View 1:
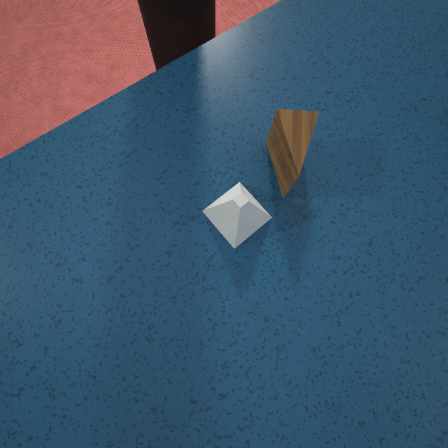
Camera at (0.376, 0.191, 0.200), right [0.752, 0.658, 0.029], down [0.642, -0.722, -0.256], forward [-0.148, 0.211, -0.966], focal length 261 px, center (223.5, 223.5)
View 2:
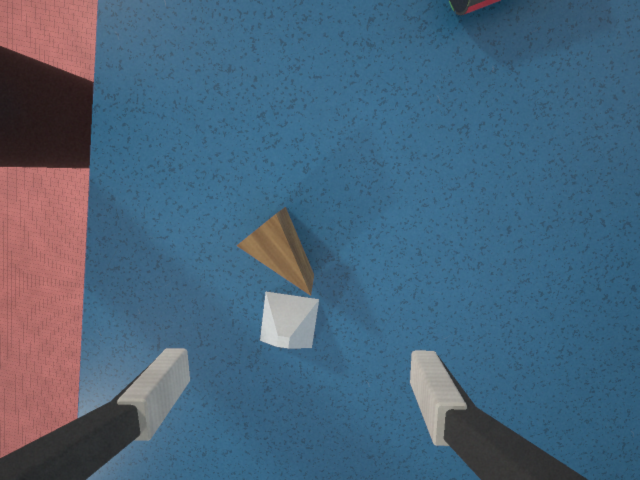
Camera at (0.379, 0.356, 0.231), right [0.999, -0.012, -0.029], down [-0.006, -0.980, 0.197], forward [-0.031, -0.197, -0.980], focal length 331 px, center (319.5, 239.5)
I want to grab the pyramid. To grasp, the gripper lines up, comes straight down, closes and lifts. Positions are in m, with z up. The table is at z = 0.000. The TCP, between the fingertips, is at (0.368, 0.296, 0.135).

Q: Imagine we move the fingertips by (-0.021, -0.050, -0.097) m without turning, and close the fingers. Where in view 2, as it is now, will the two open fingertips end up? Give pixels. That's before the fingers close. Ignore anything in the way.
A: (227, 349) and (337, 349)

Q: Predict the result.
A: The fingers miss it, and close on air.
